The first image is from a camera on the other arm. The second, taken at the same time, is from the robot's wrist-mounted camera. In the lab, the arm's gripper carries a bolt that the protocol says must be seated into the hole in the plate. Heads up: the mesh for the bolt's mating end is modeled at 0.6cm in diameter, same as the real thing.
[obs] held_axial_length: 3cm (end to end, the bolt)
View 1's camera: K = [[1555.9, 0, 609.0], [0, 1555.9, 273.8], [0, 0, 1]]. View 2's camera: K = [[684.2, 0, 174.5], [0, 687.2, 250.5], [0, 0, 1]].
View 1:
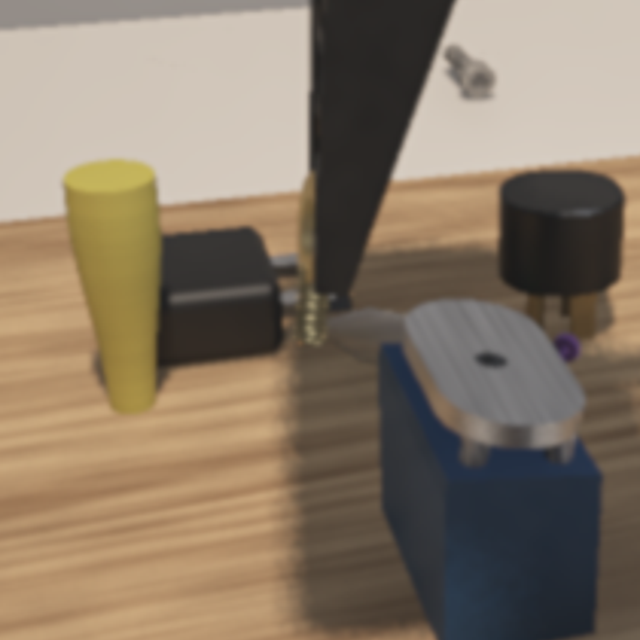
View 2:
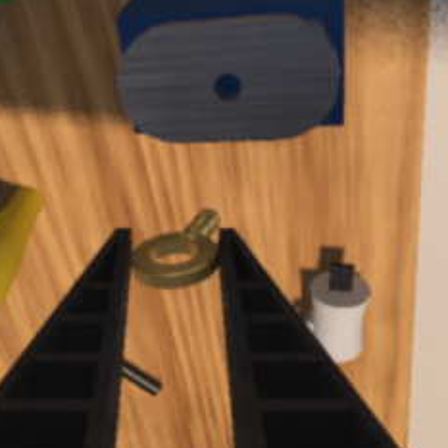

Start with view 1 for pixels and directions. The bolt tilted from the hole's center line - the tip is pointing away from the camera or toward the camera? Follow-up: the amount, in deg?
Toward, 12°
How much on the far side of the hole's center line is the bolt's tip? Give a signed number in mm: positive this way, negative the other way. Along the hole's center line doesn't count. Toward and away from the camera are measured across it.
-2.6
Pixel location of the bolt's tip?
(309, 340)
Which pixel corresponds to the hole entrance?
(491, 360)
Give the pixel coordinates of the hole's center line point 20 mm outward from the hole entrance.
(506, 261)
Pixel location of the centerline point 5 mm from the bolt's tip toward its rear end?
(311, 313)
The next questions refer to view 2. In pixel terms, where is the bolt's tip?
(210, 218)
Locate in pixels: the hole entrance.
(227, 87)
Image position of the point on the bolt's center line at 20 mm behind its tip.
(175, 257)
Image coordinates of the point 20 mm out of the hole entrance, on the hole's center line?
(212, 119)
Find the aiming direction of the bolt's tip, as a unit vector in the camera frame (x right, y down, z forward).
[0.43, -0.48, 0.77]
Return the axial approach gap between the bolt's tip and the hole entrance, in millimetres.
0.7 mm
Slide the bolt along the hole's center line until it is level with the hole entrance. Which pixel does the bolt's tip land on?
(210, 216)
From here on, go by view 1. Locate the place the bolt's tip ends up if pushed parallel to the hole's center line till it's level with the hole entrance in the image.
(309, 343)
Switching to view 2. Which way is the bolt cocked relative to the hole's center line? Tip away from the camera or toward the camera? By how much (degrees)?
Toward, 4°
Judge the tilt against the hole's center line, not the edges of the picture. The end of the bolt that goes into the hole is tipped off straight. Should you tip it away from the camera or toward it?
away
